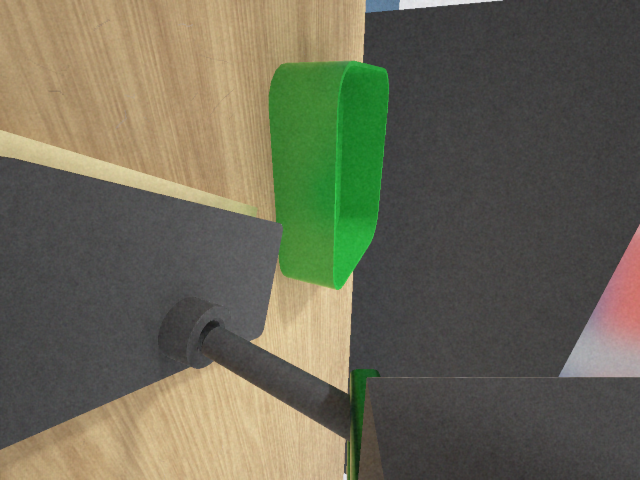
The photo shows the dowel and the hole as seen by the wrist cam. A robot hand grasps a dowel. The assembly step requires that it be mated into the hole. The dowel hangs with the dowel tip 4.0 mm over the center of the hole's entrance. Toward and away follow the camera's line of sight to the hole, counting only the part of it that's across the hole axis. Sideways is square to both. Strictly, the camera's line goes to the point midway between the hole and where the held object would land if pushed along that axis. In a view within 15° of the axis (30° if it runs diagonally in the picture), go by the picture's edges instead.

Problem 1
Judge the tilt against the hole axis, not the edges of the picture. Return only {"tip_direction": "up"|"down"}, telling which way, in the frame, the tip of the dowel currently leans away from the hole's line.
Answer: {"tip_direction": "up"}
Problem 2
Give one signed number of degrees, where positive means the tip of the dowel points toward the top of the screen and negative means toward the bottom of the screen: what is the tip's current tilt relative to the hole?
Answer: 6.9
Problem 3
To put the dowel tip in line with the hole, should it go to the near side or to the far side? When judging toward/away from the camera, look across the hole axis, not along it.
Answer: Far side
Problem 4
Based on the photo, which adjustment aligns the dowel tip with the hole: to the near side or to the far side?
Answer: Far side
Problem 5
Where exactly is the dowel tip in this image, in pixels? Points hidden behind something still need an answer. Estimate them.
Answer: (209, 338)
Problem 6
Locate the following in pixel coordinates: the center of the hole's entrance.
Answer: (211, 336)
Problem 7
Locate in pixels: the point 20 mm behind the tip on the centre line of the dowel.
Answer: (259, 366)
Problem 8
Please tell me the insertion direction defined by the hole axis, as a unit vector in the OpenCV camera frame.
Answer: [-0.92, -0.18, 0.36]
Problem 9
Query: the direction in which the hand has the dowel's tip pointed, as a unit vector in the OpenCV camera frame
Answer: [-0.88, -0.29, 0.38]
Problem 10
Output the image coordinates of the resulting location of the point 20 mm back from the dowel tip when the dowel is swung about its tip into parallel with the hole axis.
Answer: (262, 358)
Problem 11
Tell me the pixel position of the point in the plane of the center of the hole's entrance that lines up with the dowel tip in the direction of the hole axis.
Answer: (200, 335)
